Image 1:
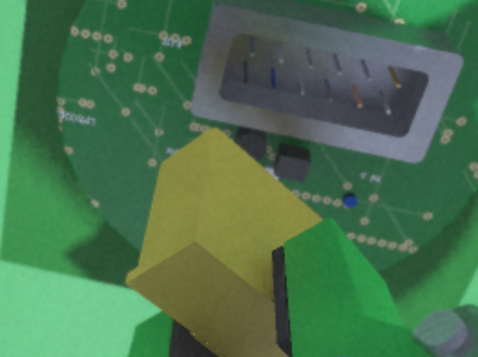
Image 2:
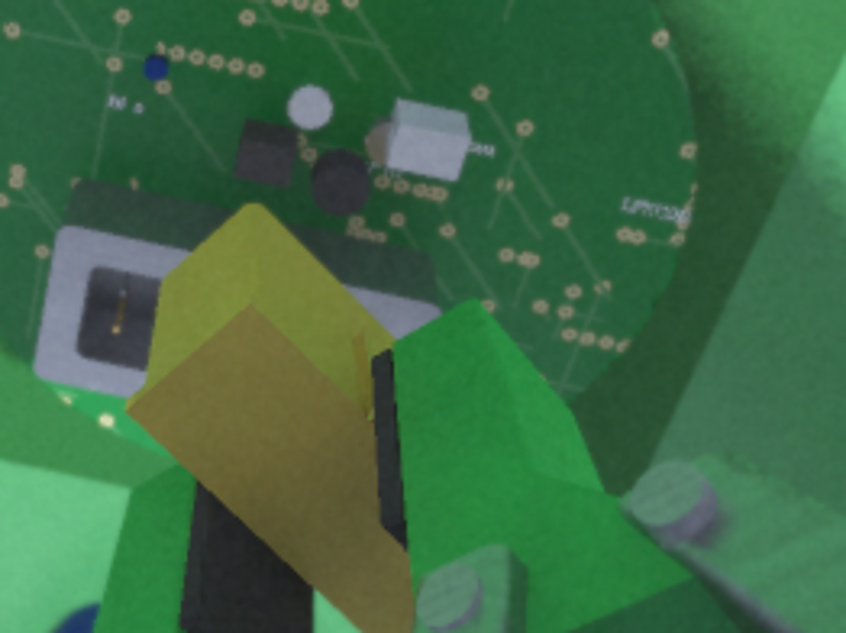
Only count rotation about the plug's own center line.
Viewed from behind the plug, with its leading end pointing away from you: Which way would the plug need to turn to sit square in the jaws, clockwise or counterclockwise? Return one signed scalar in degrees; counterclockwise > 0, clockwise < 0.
-6

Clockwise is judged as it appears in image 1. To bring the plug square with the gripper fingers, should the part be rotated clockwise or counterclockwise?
clockwise

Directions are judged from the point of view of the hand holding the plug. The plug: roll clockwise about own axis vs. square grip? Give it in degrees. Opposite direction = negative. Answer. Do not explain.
-6

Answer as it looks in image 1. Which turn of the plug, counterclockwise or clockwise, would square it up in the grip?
clockwise
